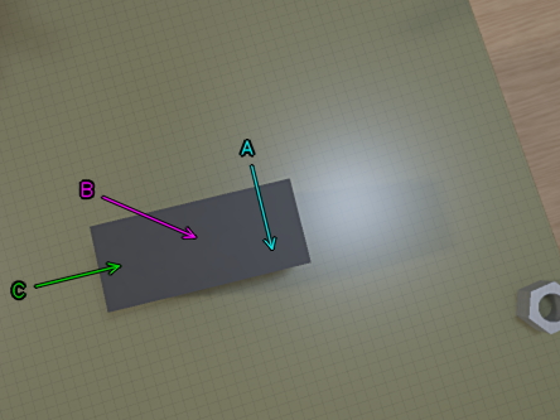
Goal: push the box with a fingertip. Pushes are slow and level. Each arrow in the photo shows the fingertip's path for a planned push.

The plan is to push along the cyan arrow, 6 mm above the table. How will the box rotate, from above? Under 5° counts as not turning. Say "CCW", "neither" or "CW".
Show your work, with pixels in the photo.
The push goes from (251, 165) to (272, 248).
In the photo, it goes mostly down.
The center of mass is at (208, 245). Projected to the push's height, it's at (213, 246).
The push's line passes right of the center of mass.
Pushing down, right of the center of mass, turns it clockwise.
Answer: CW
